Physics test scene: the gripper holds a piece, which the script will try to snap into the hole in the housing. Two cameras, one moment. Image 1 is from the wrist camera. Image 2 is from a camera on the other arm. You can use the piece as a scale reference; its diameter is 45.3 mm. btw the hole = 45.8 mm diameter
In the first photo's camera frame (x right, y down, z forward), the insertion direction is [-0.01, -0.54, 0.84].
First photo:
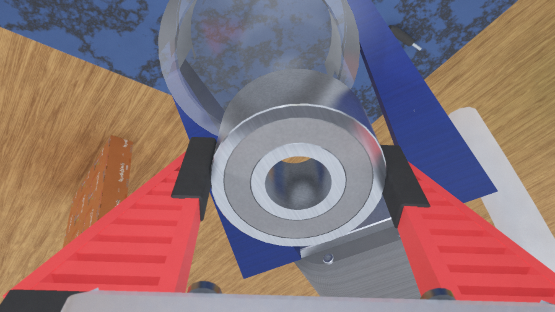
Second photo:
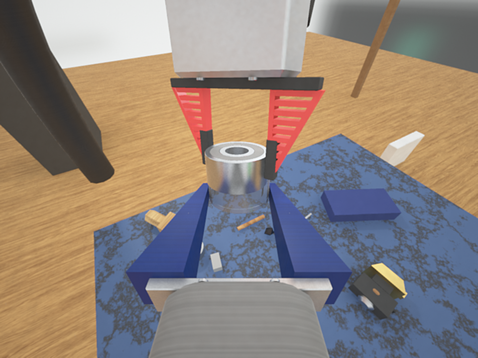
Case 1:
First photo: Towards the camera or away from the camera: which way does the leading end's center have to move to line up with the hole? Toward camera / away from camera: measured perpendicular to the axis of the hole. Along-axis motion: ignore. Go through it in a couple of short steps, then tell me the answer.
The first photo: leading end at [294, 139], hole at [259, 60]
The second photo: leading end at [237, 178], hole at [238, 168]
Let g be the gap along the axis, d the offset away from the first photo's camera, and s the offset to the right in the first photo
s ≈ 9.6 mm
In the first photo it looks 22.4 mm out along the axis: 0.33 g + 0.94 d - 0.12 s = 22.4
In the second photo it looks -7.9 mm out along the axis: 0.91 g - 0.37 d - 0.17 s = -7.9
Solving: g = 2.9 mm, d = 24.0 mm
Final answer: Towards
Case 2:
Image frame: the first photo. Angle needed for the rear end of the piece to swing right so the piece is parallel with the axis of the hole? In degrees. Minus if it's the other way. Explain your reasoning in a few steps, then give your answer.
Leading end at [294, 139]
20 mm back along its center line: [297, 178]
If it were straight, that would be at [297, 178]
The difference has a component of 0.0 px left
At about 3.81 px/mm, that's 0.0 / 3.81 = 0.0 mm
Its rear end leans asin(0.0 / 20) = 0° that way
Final answer: 0
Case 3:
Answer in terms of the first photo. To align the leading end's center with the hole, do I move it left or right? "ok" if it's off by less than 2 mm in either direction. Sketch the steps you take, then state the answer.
Leading end at [294, 139], hole at [259, 60]
Gap along the axis ≈ 2.9 mm
Pushed straight in, it lands at [293, 134]
Its miss has a component of 32.5 px right
Scale that way ≈ 3.4 px/mm
Offset = 32.5 / 3.4 = 9.6 mm
Final answer: Left
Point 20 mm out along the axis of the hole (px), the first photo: [257, 89]
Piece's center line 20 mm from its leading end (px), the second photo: [236, 154]
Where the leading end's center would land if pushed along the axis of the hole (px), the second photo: [237, 182]
